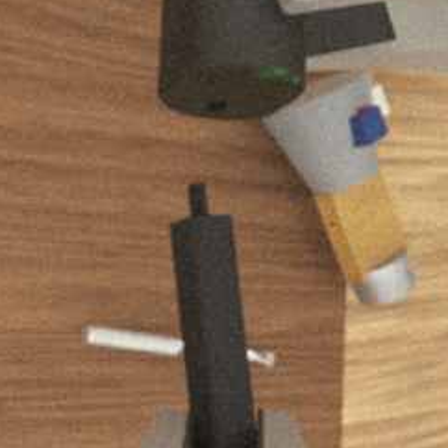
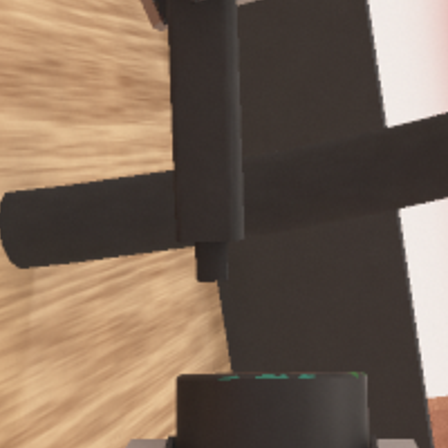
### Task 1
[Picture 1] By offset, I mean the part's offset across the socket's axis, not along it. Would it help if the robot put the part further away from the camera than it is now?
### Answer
No

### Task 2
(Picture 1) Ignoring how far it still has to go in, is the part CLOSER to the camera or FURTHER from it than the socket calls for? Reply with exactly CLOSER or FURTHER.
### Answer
FURTHER

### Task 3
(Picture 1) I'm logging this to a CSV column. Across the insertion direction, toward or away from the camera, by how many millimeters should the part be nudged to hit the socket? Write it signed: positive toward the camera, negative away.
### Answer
1.1

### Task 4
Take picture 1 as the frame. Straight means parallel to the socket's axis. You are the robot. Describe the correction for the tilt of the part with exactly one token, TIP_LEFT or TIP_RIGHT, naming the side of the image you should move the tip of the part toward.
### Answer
TIP_RIGHT

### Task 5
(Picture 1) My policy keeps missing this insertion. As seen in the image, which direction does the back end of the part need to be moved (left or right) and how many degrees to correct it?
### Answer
Left, 9 degrees

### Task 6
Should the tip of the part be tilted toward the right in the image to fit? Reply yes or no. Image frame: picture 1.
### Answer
yes

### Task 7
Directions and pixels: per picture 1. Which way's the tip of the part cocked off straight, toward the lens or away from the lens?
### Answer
Toward

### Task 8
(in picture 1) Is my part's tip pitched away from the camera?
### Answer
No.

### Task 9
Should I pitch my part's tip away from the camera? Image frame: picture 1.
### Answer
Yes.

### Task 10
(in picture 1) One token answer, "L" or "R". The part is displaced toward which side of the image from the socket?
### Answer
L

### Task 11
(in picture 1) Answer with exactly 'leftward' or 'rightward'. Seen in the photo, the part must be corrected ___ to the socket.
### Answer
rightward
